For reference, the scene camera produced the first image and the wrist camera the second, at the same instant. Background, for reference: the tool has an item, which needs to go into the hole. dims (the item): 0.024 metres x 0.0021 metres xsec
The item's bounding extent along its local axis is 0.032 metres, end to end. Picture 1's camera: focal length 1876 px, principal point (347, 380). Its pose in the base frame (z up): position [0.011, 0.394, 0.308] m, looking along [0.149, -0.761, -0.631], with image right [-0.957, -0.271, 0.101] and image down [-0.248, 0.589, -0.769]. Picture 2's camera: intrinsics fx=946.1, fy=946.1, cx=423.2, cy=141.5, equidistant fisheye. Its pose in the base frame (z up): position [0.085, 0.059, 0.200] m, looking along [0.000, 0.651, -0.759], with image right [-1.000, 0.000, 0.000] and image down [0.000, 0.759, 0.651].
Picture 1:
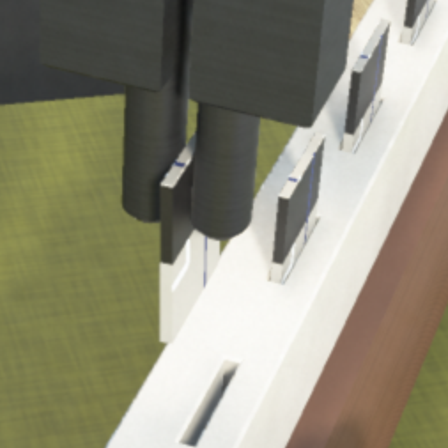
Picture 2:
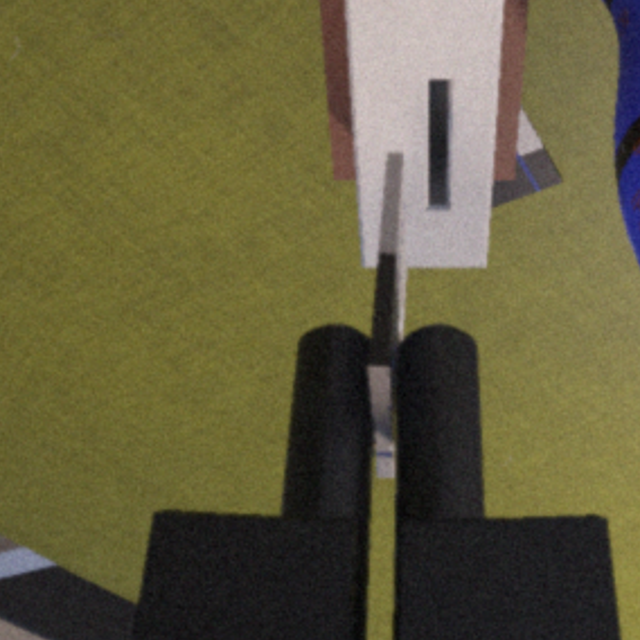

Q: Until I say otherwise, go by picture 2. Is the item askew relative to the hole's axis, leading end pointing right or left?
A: right
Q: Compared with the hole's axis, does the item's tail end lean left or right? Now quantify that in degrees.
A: left, 2 degrees
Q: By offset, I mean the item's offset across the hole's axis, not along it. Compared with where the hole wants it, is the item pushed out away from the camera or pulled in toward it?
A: Pulled in
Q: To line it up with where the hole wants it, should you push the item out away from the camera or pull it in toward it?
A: Push out
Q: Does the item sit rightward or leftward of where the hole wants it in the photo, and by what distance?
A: Leftward, 5.7 mm
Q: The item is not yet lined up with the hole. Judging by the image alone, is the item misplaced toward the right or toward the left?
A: Toward the left
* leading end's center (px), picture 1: (190, 302)
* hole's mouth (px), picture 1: (210, 399)
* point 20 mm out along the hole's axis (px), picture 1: (216, 309)
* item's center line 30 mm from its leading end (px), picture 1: (192, 155)
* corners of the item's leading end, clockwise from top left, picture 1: (207, 261), (219, 264), (172, 345), (160, 342)
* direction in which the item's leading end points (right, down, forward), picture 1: [-0.06, 0.76, 0.65]
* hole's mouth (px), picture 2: (438, 147)
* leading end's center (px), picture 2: (397, 218)
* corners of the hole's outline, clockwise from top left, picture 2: (428, 80), (449, 80), (447, 207), (428, 207)
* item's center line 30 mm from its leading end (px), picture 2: (383, 413)
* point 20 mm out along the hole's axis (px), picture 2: (440, 247)
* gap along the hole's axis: 17.7 mm
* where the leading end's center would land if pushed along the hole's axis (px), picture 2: (399, 131)
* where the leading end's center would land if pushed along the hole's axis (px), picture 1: (185, 381)
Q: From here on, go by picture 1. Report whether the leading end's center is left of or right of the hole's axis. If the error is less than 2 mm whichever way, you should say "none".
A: left
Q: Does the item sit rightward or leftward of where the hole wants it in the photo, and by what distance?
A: Leftward, 4.5 mm
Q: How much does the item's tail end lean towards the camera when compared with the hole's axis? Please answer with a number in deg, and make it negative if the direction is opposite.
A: 1
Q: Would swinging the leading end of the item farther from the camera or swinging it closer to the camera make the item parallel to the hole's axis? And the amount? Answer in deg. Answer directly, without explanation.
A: closer, 1 degree
